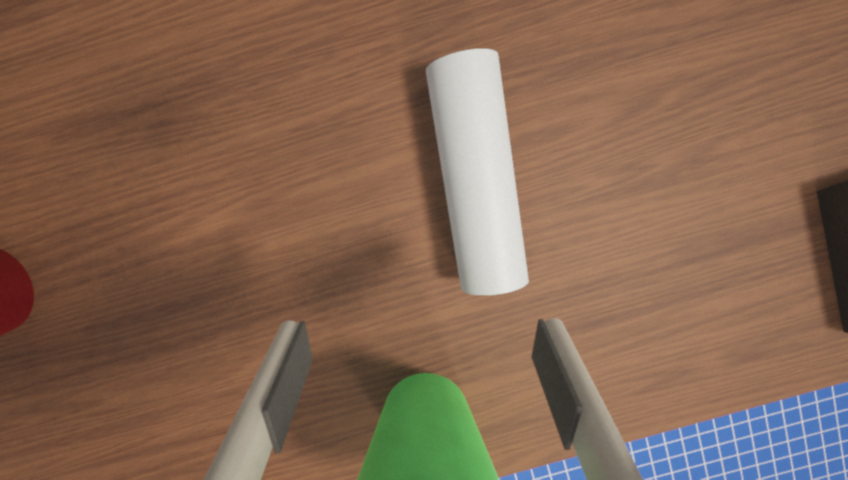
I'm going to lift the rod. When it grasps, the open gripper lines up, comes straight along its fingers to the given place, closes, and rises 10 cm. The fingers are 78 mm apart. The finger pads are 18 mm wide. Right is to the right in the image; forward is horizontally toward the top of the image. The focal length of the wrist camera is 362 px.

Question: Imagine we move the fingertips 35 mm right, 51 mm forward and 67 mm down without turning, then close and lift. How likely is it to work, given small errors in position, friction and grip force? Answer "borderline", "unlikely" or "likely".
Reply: unlikely

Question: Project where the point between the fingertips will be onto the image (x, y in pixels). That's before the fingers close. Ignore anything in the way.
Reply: (489, 189)

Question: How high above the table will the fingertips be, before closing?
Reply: 40 mm
